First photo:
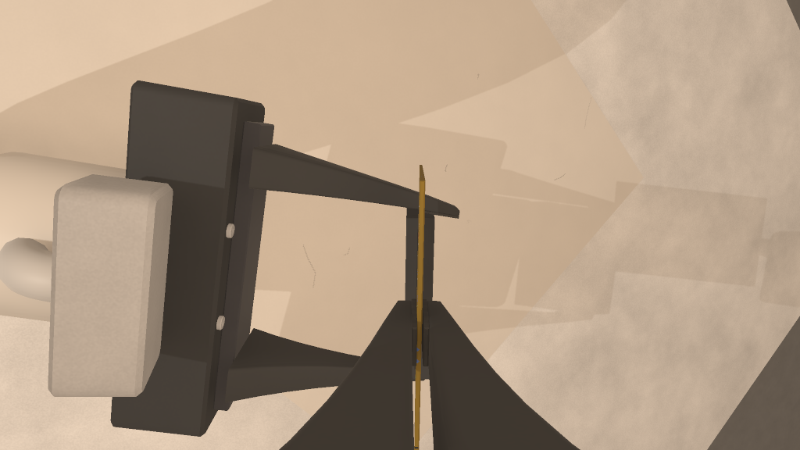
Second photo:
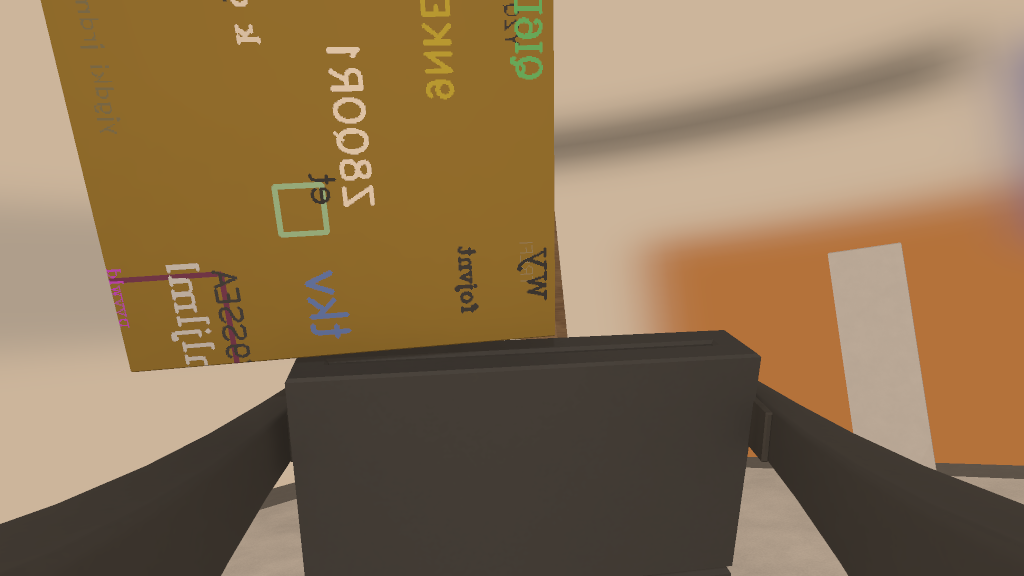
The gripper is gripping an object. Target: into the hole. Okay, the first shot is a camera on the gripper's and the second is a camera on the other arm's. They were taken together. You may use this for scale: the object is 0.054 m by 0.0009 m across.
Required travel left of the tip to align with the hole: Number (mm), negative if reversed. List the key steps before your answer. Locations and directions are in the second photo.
Tip at [353, 352], hole at [530, 351]
Gap along the axis ≈ 1.3 mm
Pushed straight in, it lands at [354, 361]
Its miss has a component of 176.2 px left
Scale that way ≈ 7.43 px/mm
Offset = 176.2 / 7.43 = 23.7 mm
Answer: -23.7
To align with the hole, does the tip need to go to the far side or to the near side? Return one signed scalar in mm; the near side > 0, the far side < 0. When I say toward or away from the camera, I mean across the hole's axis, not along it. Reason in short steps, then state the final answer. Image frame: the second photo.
The second photo: tip at [353, 352], hole at [530, 351]
The first photo: tip at [419, 240], hole at [418, 301]
Let g be the gap along the axis, d the offset away from the second photo's camera, and s the offset to the right in the second photo
s ≈ -23.7 mm
In the second photo it looks -0.7 mm out along the axis: 0.92 g + 0.38 d + 0.06 s = -0.7
In the first photo it looks 1.3 mm across the axis (right is positive): 0.99 d - 0.11 s = 1.3
Solving: g = 1.3 mm, d = -1.3 mm
Answer: -1.3
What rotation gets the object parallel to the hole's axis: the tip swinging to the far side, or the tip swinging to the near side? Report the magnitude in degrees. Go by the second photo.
near side, 1°
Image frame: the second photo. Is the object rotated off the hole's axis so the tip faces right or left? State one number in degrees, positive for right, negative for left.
2
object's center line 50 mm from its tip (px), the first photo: [419, 278]
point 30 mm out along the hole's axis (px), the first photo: [420, 336]
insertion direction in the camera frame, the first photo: [0.02, -0.20, 0.98]
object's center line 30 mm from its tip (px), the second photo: [326, 115]
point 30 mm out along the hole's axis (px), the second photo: [535, 128]
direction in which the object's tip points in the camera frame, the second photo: [0.03, 0.95, 0.31]
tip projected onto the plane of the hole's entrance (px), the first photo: [419, 239]
